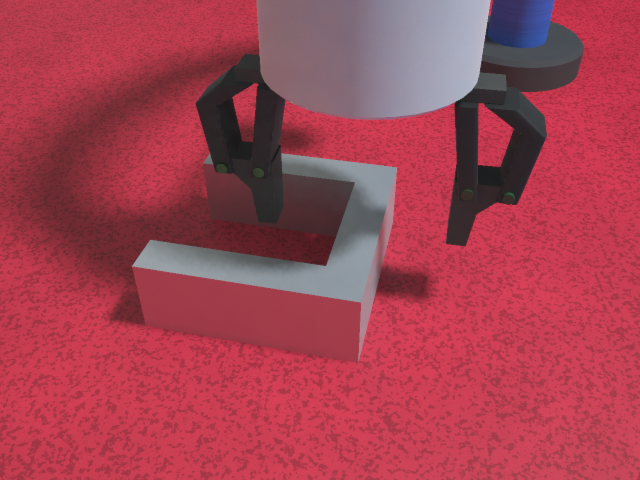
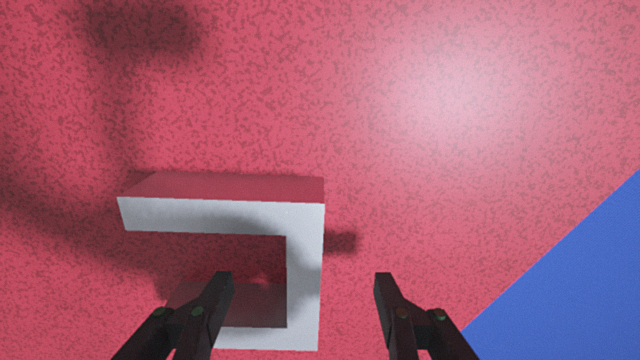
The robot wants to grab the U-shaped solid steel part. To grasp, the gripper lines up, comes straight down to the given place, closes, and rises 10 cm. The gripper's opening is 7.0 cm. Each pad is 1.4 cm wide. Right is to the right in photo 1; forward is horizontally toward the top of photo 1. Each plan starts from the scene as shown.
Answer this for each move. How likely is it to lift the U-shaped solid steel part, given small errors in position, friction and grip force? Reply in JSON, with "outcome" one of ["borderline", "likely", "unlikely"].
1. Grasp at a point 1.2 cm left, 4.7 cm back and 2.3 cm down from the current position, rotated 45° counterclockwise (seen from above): {"outcome": "unlikely"}
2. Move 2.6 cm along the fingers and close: {"outcome": "likely"}
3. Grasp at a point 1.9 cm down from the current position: {"outcome": "likely"}
